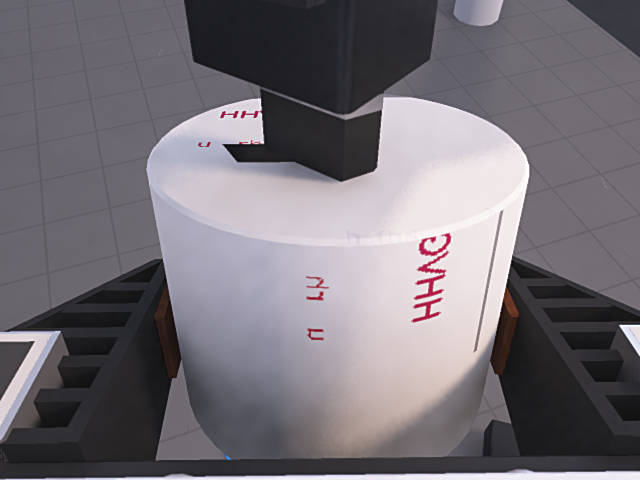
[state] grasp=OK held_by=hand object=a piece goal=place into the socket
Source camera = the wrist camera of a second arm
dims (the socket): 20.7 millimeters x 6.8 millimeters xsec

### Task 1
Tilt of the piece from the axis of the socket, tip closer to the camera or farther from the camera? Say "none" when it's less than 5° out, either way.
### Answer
Farther

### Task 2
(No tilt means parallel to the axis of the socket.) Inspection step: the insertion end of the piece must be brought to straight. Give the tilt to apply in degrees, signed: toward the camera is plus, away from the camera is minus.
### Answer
10°

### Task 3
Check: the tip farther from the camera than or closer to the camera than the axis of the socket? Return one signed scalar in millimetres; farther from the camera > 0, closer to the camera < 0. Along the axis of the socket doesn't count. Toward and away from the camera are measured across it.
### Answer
-5

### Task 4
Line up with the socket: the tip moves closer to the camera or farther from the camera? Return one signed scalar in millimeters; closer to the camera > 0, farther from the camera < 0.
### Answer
-5

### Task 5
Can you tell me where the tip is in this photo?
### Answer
[312, 158]

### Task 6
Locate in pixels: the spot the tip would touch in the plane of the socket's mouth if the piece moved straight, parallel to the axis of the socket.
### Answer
[312, 165]

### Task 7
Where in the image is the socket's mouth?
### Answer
[291, 152]

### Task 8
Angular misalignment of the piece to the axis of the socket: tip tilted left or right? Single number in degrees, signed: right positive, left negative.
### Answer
0

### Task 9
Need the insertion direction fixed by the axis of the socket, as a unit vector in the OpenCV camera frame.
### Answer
[0.01, 0.85, 0.52]

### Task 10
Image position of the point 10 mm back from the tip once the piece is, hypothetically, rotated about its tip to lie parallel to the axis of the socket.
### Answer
[311, 83]

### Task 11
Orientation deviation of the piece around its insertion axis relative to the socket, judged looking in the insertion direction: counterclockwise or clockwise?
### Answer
clockwise

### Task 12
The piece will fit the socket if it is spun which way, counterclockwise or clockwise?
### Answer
counterclockwise
